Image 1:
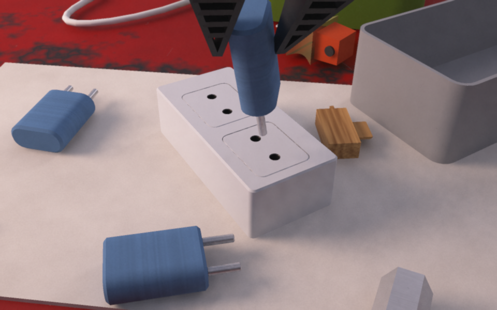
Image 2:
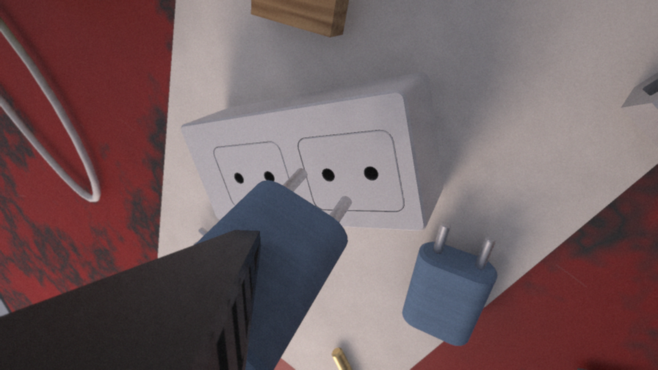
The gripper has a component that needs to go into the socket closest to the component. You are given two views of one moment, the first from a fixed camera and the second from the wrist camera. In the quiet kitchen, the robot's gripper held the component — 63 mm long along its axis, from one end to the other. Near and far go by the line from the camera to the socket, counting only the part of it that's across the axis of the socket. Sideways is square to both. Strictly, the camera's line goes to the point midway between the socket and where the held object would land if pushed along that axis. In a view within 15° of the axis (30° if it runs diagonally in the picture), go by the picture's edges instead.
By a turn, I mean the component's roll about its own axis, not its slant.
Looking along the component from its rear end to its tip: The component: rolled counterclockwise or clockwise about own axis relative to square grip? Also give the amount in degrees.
26 deg clockwise

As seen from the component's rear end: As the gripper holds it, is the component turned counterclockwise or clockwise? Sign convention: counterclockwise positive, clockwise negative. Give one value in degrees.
-26

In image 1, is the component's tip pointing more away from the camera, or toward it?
away

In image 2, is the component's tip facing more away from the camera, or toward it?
away
